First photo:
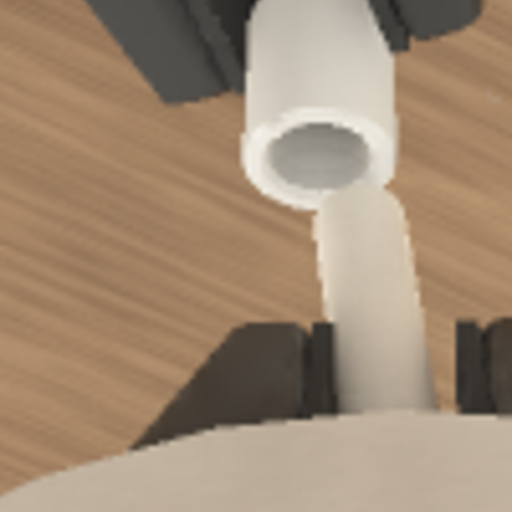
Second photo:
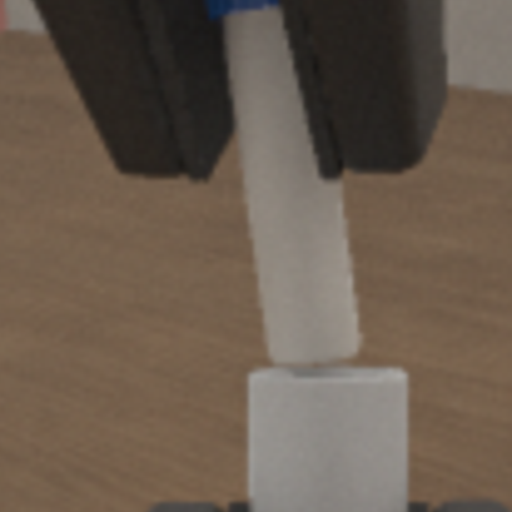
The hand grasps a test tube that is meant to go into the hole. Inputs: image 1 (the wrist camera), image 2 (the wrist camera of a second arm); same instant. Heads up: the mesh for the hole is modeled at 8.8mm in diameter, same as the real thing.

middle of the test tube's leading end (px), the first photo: (358, 213)
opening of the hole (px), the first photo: (319, 163)
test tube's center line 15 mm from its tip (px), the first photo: (377, 339)
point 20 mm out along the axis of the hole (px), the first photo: (318, 350)
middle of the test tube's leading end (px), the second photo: (315, 358)
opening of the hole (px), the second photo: (327, 372)
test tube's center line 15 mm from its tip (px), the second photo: (292, 185)
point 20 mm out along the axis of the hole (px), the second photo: (326, 128)
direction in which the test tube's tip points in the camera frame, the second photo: [0.14, 0.97, 0.18]
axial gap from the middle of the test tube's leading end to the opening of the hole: 0.7 mm
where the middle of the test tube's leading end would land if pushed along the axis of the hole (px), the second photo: (315, 366)
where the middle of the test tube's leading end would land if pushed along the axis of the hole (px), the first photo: (358, 207)

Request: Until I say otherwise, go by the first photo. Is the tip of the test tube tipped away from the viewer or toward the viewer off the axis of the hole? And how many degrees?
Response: 5° away

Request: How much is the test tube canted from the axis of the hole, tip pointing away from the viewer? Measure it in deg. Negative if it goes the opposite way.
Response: 5

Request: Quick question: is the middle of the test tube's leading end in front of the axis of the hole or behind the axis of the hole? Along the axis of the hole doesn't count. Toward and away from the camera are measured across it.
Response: behind
